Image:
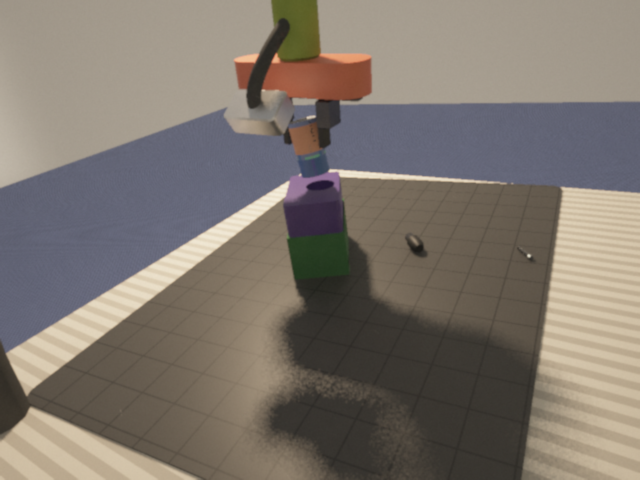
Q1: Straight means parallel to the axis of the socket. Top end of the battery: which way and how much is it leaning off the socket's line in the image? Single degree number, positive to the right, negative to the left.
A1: -6°
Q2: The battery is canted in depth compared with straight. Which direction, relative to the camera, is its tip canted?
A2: Toward the camera
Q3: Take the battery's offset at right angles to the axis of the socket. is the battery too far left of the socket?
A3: yes
